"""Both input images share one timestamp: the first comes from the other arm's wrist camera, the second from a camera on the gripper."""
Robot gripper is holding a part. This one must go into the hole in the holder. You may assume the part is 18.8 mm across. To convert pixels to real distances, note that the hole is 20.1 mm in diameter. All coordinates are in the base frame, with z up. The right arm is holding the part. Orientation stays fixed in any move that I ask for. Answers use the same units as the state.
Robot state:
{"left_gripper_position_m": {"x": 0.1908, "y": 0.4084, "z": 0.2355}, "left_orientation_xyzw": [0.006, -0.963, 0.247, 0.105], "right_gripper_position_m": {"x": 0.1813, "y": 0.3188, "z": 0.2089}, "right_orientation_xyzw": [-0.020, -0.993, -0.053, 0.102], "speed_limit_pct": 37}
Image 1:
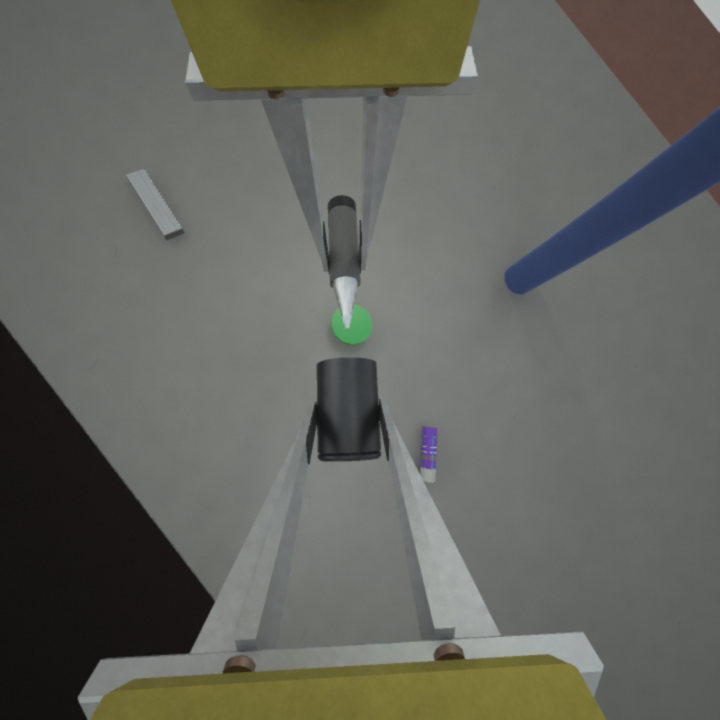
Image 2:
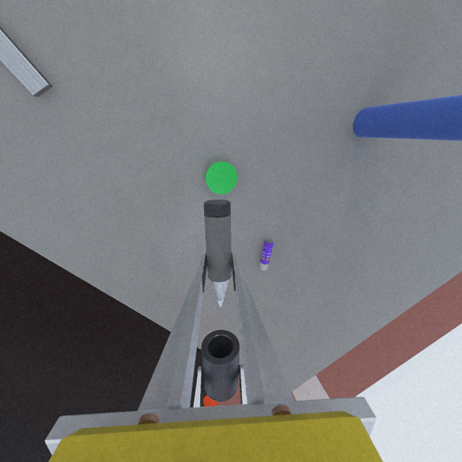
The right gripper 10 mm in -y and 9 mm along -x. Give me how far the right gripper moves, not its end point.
{"x": -0.0090, "y": -0.0100, "z": 0.0000}
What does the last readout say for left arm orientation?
[0.006, -0.963, 0.247, 0.105]
